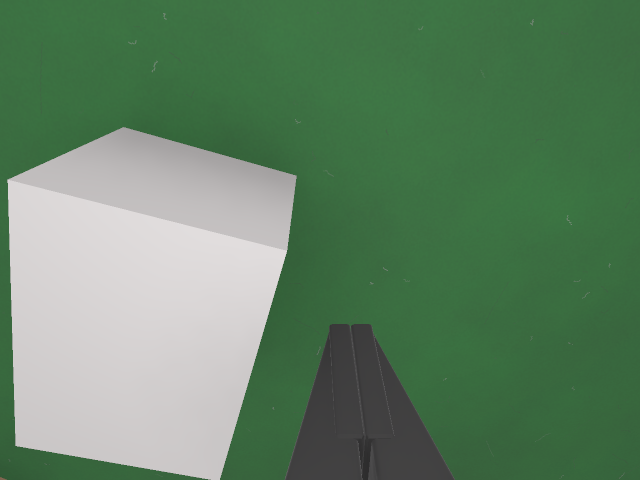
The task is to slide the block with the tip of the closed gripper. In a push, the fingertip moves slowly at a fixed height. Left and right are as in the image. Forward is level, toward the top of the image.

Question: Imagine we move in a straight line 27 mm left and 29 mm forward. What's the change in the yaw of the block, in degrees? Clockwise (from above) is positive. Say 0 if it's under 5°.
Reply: -27

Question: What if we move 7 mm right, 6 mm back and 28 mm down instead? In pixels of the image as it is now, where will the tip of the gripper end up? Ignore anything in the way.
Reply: [364, 306]

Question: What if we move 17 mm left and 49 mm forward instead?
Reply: [280, 176]
